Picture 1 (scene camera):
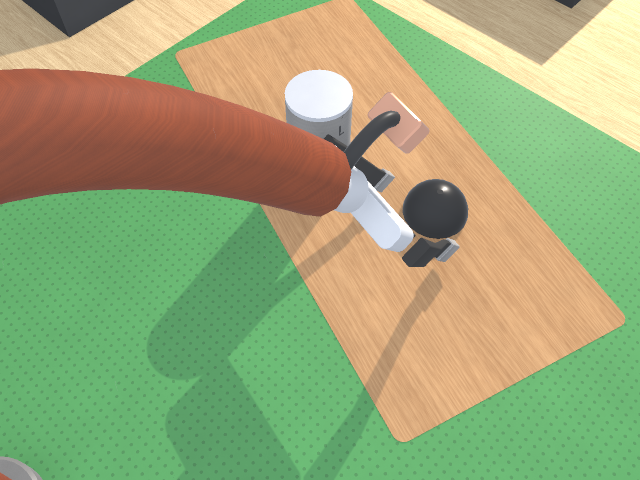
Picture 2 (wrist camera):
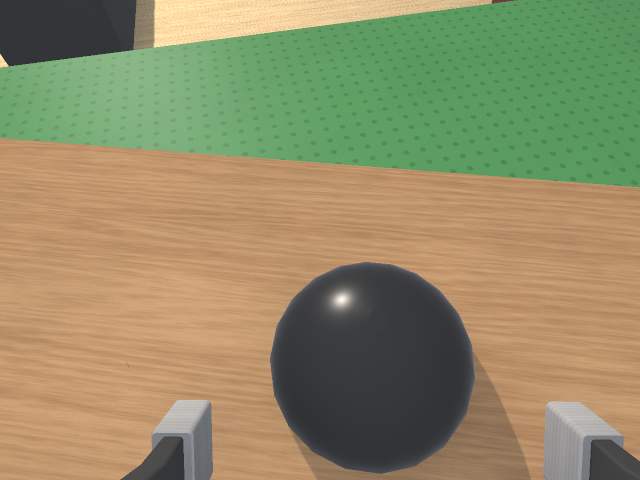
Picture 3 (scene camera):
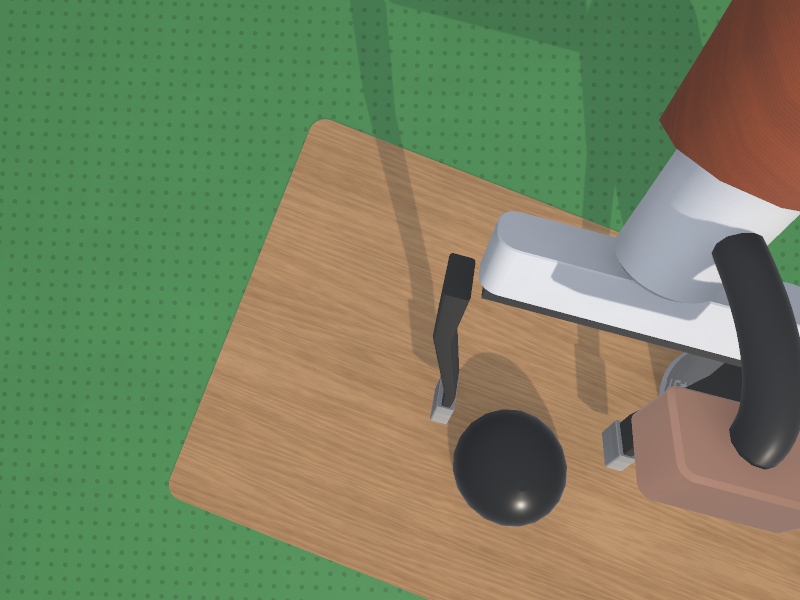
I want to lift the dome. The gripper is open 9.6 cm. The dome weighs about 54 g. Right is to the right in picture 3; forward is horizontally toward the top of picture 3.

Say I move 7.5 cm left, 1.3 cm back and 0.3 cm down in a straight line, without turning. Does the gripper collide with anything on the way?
Yes.
